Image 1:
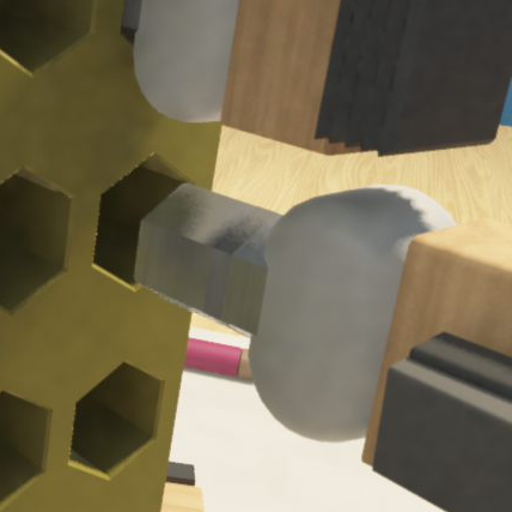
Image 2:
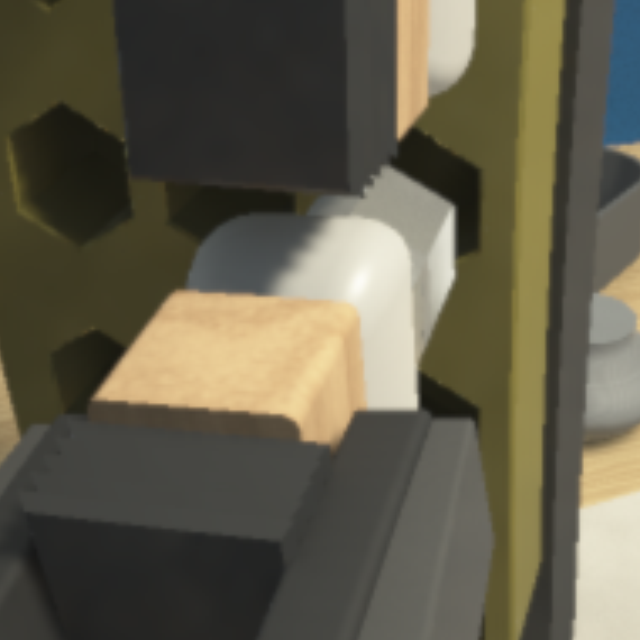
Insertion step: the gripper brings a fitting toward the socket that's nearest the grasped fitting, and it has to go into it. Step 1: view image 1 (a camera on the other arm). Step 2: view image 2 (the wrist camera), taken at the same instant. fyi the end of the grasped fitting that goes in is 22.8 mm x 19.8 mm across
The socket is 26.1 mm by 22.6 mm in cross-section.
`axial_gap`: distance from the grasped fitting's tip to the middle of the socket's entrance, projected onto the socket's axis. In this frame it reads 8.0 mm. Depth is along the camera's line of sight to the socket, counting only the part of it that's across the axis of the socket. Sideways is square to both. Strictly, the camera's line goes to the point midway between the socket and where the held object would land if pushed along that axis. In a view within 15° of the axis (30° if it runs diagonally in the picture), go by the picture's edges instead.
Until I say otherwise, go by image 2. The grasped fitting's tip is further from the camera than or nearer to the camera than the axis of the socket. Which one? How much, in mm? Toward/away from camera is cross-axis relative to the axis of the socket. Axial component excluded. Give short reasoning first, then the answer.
Image 2: tip at (388, 234), socket at (404, 204)
Image 1: tip at (173, 241), socket at (144, 223)
Let g be the gap along the axis, d the offset away from image 2's camera, and s the offset to the right in image 2
s ≈ 0.5 mm
In image 2 it looks 4.8 mm out along the axis: 0.5 g + 0.86 d = 4.8
In image 1 it looks 6.1 mm out along the axis: 0.73 g - 0.12 d + 0.67 s = 6.1
Solving: g = 8.0 mm, d = 0.9 mm
Final answer: 0.9 mm further
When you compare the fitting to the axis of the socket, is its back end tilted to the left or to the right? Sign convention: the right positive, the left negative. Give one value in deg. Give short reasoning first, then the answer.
Tip at (388, 234)
50 mm back along its center line: (276, 439)
If it were straight, that would be at (253, 437)
The difference has a component of 21.0 px to the right
At about 9.04 px/mm, that's 21.0 / 9.04 = 2.3 mm
Its back end leans asin(2.3 / 50) = 3° that way, so its tip points to the left
Final answer: 3
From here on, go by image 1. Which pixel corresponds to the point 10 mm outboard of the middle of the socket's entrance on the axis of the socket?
(182, 239)
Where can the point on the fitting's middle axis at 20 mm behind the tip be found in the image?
(262, 276)
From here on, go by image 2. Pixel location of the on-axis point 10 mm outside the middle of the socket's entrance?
(384, 233)
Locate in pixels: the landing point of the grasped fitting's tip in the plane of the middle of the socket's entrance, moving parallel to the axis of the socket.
(404, 210)
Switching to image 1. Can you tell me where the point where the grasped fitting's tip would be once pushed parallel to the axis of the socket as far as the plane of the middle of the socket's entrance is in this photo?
(143, 229)
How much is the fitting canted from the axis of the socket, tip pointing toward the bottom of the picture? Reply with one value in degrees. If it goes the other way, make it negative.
1
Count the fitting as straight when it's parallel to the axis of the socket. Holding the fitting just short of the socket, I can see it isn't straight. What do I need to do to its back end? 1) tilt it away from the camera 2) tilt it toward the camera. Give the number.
2
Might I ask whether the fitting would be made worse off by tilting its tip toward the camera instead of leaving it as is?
Yes
